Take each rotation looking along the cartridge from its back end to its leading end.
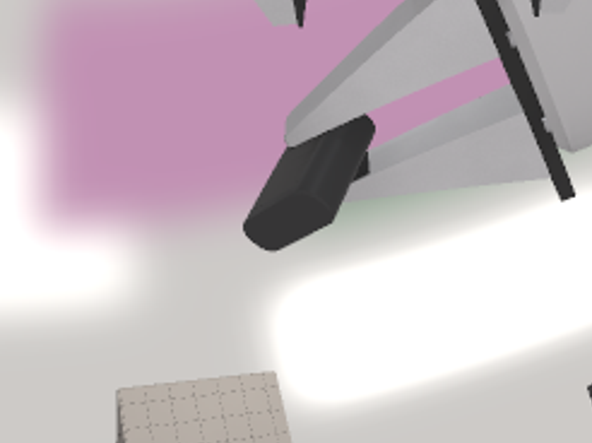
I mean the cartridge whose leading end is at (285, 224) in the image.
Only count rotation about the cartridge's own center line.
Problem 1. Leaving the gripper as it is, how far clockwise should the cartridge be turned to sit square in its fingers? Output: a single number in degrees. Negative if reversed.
-17
